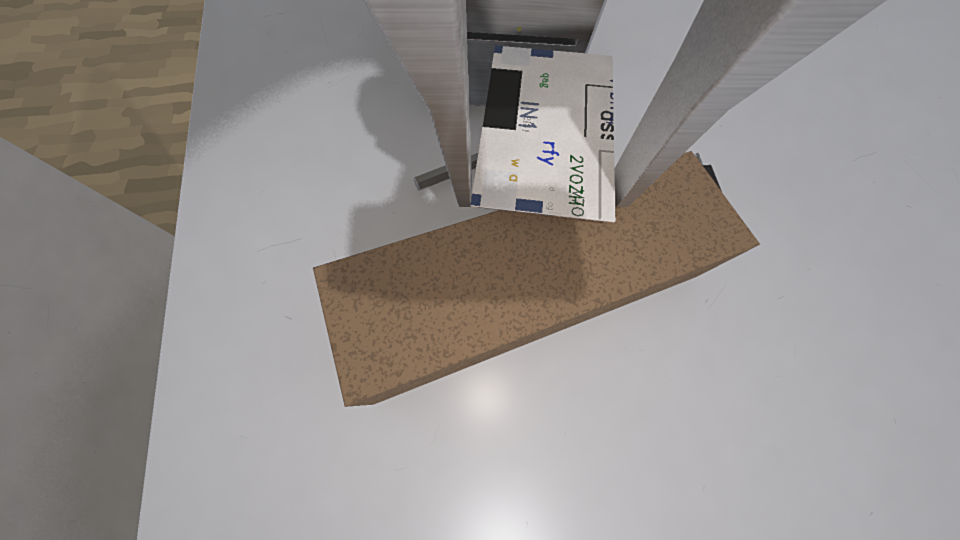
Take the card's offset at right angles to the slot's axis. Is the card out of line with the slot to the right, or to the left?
right
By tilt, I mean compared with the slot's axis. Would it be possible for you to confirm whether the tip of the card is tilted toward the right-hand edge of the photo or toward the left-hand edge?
It is tilted toward the right-hand edge.
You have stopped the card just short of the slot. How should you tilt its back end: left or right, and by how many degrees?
Right, 7°
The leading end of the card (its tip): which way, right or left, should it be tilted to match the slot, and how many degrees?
Left, 7°
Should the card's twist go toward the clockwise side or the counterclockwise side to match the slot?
clockwise
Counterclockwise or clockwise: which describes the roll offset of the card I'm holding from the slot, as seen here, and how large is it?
Counterclockwise, 3°.
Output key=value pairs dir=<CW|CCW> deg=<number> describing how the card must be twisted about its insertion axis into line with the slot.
dir=CW deg=3
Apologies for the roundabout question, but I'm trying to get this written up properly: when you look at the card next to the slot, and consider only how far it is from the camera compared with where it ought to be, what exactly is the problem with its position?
It's too far from the camera
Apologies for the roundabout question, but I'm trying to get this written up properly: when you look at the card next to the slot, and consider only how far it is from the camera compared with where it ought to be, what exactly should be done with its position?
Move it closer to the camera
